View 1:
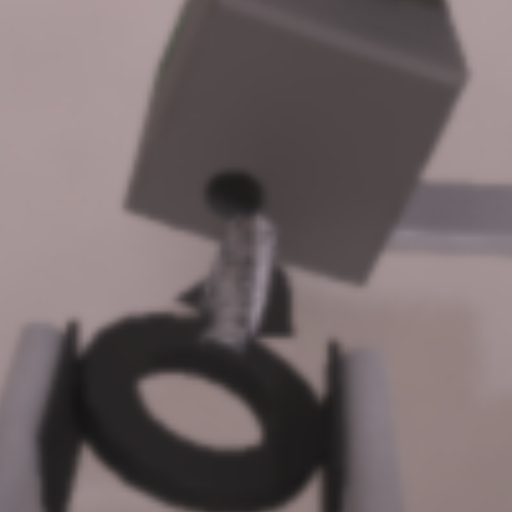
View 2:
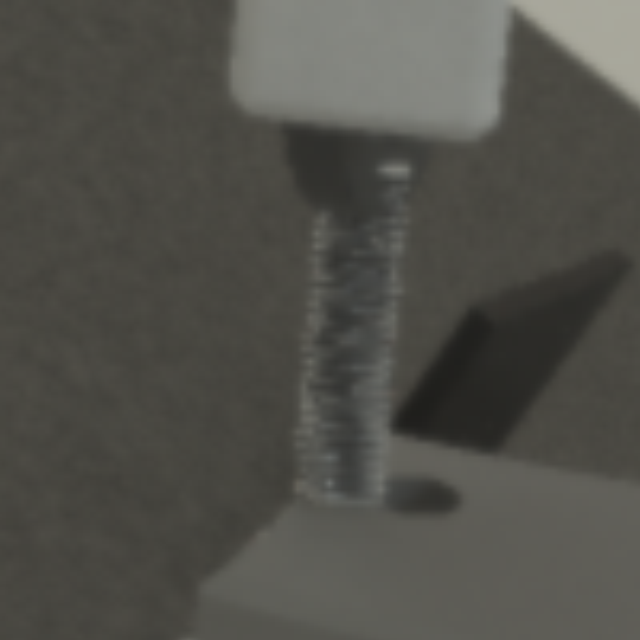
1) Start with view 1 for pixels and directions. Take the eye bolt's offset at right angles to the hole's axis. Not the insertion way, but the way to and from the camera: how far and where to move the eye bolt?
5 mm closer to the camera
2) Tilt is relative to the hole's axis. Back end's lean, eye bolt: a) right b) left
b
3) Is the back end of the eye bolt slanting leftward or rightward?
It slants leftward.
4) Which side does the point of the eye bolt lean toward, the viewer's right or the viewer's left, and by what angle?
The viewer's right, 7°
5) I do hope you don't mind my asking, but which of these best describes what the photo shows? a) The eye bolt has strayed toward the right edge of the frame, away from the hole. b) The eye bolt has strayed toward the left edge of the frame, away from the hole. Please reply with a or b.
a
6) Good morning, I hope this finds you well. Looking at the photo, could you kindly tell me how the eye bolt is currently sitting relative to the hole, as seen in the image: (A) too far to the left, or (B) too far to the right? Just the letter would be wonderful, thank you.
B
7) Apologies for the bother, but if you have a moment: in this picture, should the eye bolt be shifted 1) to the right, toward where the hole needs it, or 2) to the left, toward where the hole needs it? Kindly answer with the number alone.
2
